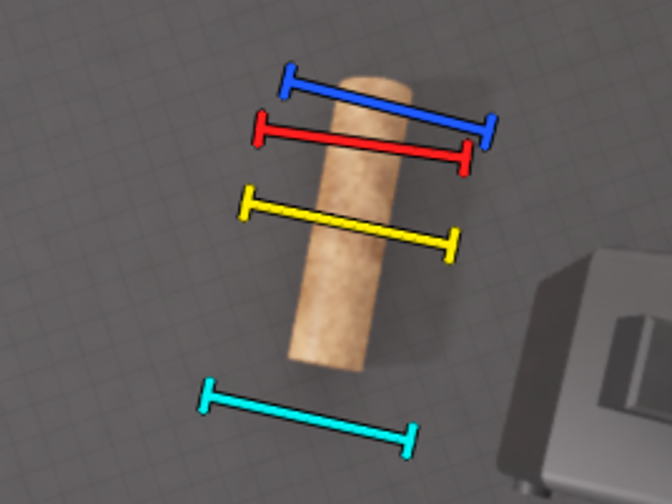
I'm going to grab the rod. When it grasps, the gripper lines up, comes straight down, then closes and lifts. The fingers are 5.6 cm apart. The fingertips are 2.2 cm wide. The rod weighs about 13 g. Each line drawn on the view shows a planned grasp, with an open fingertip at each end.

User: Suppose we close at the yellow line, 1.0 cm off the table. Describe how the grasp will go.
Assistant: It's held firmly, and lifts cleanly.
